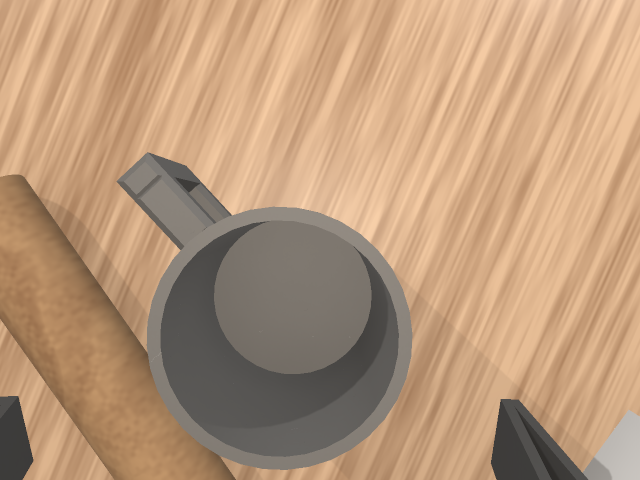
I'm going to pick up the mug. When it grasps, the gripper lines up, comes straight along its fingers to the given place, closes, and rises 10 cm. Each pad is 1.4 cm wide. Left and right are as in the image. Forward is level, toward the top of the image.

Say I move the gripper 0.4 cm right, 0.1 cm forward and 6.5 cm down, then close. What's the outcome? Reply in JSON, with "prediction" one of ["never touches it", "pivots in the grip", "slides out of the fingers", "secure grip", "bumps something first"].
{"prediction": "secure grip"}

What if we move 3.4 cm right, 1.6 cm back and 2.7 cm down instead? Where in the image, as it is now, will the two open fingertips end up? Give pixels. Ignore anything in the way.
[238, 452] and [607, 454]

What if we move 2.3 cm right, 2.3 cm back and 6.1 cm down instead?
[217, 429] and [511, 430]

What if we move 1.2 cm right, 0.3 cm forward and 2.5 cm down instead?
[136, 376] and [516, 378]
